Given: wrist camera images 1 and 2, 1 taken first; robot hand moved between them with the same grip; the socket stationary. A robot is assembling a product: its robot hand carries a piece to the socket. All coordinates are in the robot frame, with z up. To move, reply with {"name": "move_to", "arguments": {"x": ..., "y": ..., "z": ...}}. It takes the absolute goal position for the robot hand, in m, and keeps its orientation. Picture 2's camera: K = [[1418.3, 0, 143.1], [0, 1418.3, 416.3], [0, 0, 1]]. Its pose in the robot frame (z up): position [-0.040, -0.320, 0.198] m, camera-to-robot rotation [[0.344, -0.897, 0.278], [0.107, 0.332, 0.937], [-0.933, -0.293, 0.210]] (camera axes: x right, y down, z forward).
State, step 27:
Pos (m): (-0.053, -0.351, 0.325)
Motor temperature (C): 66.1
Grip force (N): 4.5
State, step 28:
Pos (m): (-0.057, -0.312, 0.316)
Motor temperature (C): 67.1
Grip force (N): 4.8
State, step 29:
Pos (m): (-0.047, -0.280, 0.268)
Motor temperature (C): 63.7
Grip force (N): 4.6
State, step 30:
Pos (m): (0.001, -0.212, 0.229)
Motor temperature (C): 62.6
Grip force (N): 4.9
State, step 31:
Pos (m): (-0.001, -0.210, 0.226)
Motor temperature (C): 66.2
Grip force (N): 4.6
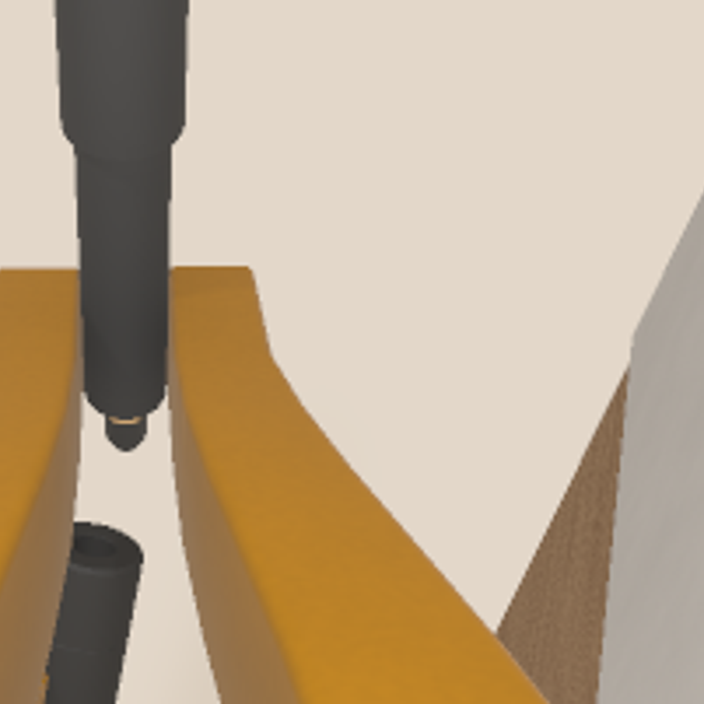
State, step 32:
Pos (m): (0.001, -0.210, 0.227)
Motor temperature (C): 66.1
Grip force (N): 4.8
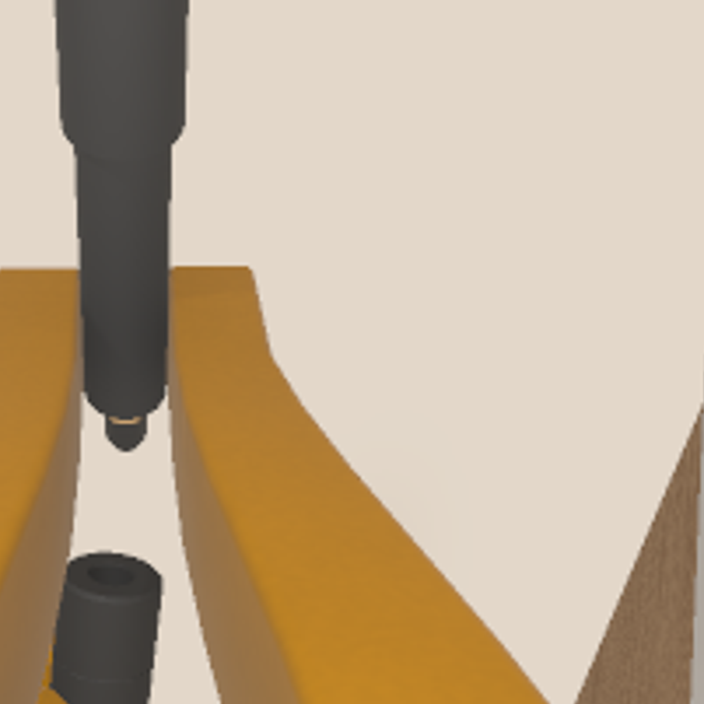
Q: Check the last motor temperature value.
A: 66.1 C

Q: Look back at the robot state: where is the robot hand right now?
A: (0.001, -0.210, 0.227)
